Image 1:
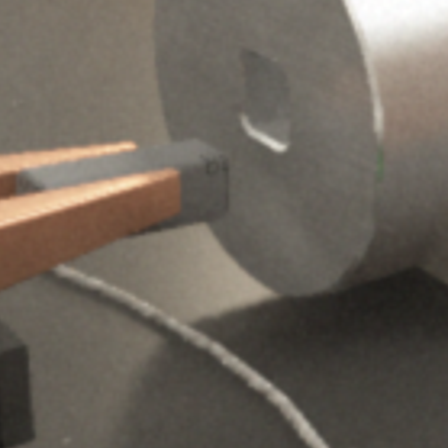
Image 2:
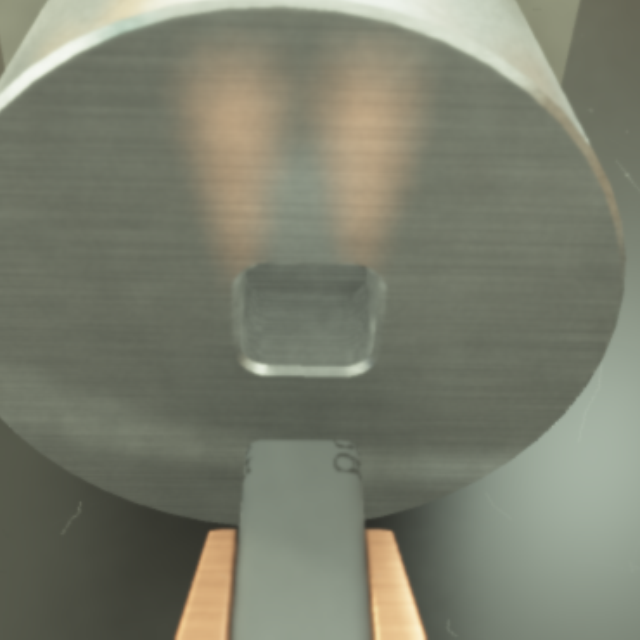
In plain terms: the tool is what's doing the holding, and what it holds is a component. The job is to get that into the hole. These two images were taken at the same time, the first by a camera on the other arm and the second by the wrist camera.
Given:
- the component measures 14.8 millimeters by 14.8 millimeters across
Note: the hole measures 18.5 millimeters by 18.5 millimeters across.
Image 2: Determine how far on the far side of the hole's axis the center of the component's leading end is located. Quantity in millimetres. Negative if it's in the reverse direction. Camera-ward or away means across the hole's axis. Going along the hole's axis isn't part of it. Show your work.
Image 2: tip at [302, 475], hole at [308, 322]
Image 1: tip at [213, 177], hole at [263, 98]
Let g be the gap along the axis, d the offset away from image 2's camera, and s the offset to the right in image 2
s ≈ -0.8 mm
In image 2 it looks 20.3 mm out along the axis: 0.67 g + 0.74 d = 20.3
In image 1 it looks 14.3 mm across the axis (down is positive): 0.93 d + 0.37 s = 14.3
Solving: g = 13.0 mm, d = 15.7 mm
Answer: 15.7

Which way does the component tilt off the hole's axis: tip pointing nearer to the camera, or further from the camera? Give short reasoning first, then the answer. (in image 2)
Tip at [302, 475]
20 mm back along its center line: [301, 611]
If it were straight, that would be at [303, 617]
The difference has a component of 5.7 px nearer to the camera
At about 4.77 px/mm, that's 5.7 / 4.77 = 1.2 mm
Its back end leans asin(1.2 / 20) = 3° that way, so its tip points further from the camera
Answer: further

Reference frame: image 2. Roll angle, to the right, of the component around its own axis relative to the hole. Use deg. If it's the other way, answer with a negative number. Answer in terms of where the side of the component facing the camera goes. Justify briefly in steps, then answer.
Across its tip, its midline runs from [253, 474] to [352, 475]
Matched to the hole, that would run from [253, 473] to [351, 476]
So it's rolled about 1° to the left
Answer: -1

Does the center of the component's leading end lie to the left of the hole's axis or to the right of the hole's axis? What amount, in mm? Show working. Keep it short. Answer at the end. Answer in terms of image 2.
Tip at [302, 475], hole at [308, 322]
Gap along the axis ≈ 12.8 mm
Pushed straight in, it lands at [302, 403]
Its miss has a component of 5.8 px to the left
Scale that way ≈ 7.15 px/mm
Offset = 5.8 / 7.15 = 0.8 mm
Answer: 0.8 mm left
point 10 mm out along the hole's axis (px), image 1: [223, 107]
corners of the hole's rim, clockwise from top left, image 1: [240, 46], [286, 70], [286, 151], [241, 125]
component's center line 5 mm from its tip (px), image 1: [192, 181]
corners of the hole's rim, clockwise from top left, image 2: [238, 267], [382, 270], [371, 372], [240, 369]
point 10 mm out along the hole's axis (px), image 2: [308, 376]
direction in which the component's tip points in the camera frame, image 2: [0.01, -0.54, 0.84]
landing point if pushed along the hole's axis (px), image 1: [262, 165]
